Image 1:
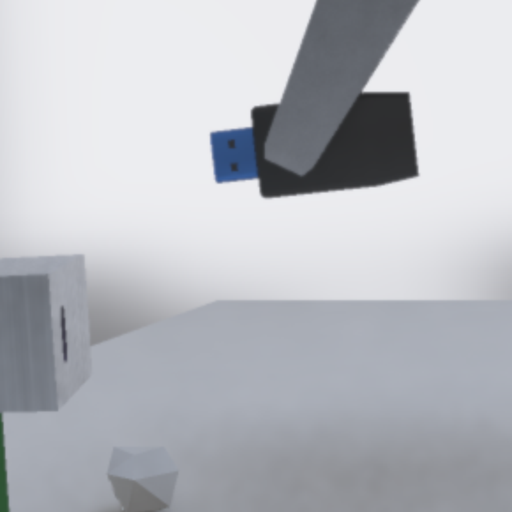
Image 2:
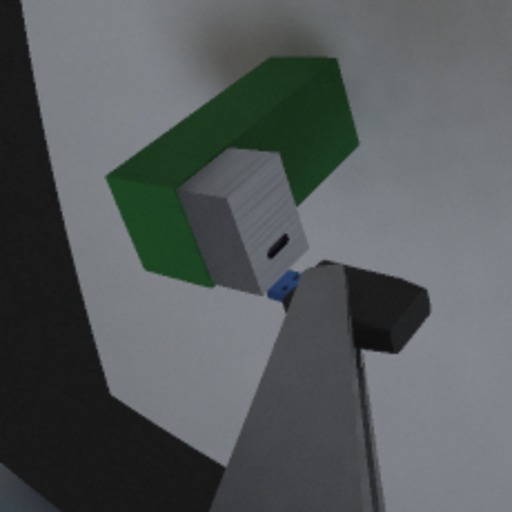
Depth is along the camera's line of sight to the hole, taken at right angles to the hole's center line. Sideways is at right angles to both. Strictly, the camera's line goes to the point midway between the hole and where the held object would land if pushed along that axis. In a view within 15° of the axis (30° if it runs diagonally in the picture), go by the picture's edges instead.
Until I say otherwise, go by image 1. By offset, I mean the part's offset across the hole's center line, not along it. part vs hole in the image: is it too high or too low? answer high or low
high
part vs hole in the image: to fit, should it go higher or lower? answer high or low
low
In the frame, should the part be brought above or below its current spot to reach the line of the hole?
Below
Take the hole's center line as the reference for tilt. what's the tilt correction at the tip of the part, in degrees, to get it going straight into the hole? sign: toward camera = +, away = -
+2.1°
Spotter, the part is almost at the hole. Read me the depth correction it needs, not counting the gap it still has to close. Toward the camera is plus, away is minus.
+10.6 mm
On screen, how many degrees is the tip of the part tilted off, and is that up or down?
3.0°, down
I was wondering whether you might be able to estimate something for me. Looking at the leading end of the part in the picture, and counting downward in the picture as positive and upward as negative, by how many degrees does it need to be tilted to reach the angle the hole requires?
-3.0°
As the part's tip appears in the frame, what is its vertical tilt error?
Tip tilted down
